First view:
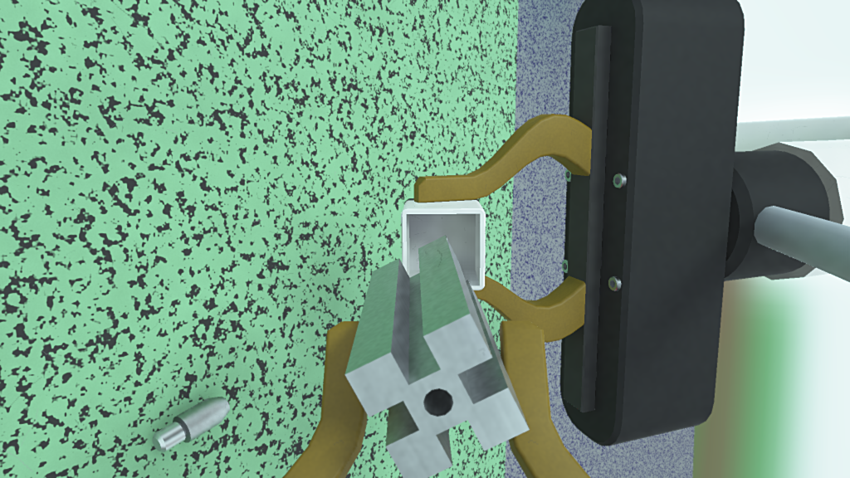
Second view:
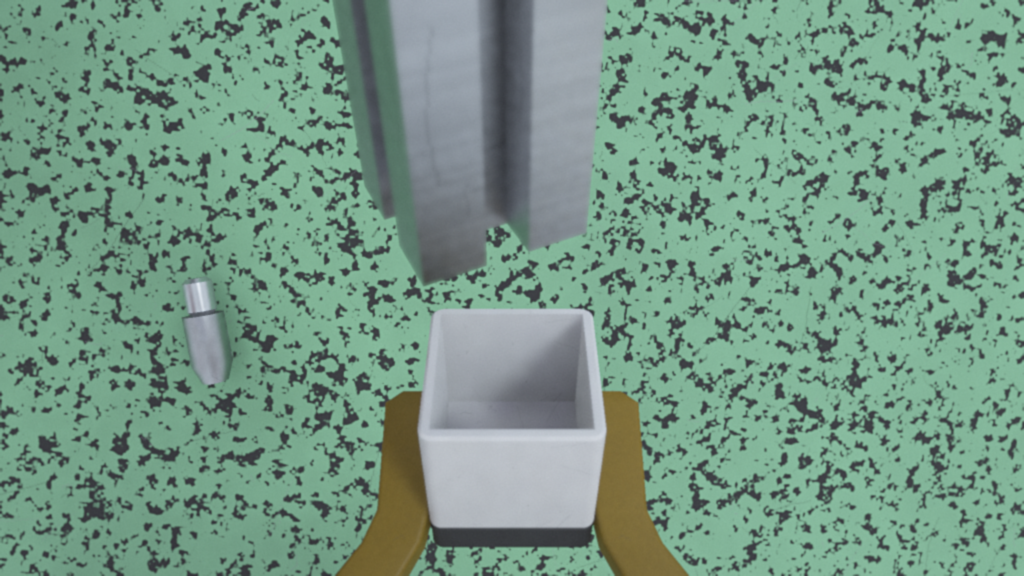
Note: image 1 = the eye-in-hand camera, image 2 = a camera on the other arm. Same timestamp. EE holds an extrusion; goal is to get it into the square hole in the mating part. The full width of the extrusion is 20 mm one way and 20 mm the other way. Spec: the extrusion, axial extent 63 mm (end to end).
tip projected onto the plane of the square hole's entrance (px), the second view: (477, 344)

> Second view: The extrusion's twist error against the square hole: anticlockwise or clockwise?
The twist error is anticlockwise.

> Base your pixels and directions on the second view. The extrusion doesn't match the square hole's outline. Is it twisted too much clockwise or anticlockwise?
anticlockwise

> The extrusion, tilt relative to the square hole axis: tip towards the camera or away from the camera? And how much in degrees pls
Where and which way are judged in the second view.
2.1 deg away
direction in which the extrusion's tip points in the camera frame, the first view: [-0.02, -0.18, 0.98]

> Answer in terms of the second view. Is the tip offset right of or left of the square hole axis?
left

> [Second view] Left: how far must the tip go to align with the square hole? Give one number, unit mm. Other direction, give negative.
-4.7
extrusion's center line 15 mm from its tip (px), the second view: (465, 95)
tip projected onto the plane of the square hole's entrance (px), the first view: (428, 267)

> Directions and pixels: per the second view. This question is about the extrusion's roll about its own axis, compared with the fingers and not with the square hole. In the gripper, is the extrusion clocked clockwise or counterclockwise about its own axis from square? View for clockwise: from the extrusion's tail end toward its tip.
counterclockwise

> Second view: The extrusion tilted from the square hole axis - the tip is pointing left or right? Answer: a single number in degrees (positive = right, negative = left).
0.2
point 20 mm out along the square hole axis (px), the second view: (512, 253)
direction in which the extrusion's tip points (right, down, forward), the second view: [0.00, 0.72, 0.70]
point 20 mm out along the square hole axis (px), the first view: (444, 266)
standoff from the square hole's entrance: 23.4 mm
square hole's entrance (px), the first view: (443, 250)
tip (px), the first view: (427, 288)
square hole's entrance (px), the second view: (512, 367)
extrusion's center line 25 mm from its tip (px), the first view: (430, 320)

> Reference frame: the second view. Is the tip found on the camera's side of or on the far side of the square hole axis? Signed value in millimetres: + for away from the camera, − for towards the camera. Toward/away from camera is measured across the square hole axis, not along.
4.6

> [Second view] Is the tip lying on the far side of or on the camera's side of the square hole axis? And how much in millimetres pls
4.6 mm to the far side
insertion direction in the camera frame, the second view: [0.00, 0.74, 0.67]
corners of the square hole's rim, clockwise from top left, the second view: (441, 314), (582, 314), (594, 429), (429, 429)
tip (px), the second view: (471, 208)

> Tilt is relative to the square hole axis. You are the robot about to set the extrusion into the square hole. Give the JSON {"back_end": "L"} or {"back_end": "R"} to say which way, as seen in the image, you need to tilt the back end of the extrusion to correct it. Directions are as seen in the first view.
{"back_end": "L"}

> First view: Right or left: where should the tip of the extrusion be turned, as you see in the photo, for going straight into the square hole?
right
